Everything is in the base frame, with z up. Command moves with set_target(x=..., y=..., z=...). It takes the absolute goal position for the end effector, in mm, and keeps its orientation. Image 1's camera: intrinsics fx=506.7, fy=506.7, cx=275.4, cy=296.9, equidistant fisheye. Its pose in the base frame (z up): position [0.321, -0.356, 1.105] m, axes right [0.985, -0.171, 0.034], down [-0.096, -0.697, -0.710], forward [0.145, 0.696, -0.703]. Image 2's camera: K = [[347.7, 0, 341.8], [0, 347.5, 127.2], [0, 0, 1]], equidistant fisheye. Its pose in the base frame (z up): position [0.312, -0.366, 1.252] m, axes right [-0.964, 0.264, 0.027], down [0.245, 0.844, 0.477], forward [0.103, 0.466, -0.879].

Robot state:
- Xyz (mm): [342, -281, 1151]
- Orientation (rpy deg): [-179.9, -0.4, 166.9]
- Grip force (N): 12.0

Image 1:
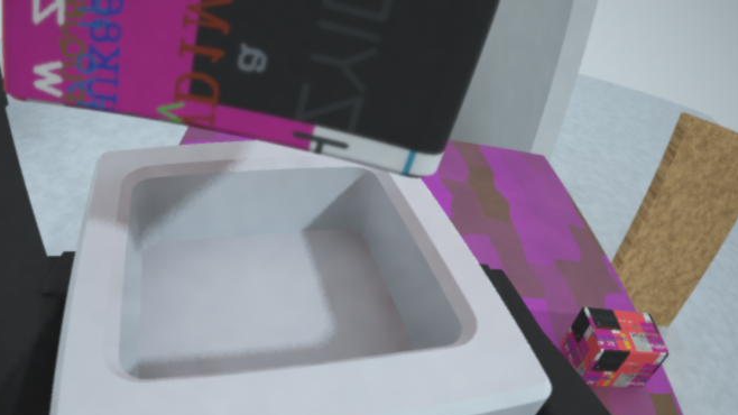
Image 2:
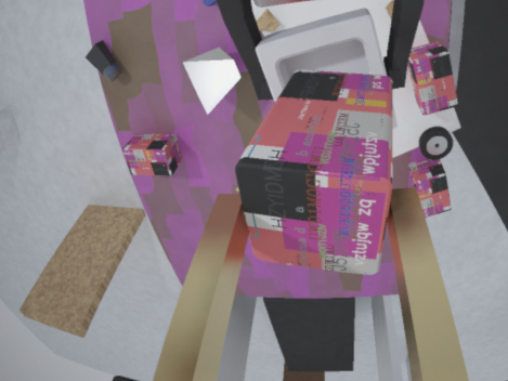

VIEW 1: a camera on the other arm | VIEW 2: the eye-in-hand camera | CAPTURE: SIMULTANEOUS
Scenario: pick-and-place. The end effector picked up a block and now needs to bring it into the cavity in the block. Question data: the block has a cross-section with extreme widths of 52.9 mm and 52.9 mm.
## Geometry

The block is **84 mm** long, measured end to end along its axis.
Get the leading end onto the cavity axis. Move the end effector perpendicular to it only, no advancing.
set_target(x=347, y=-286, z=1151)
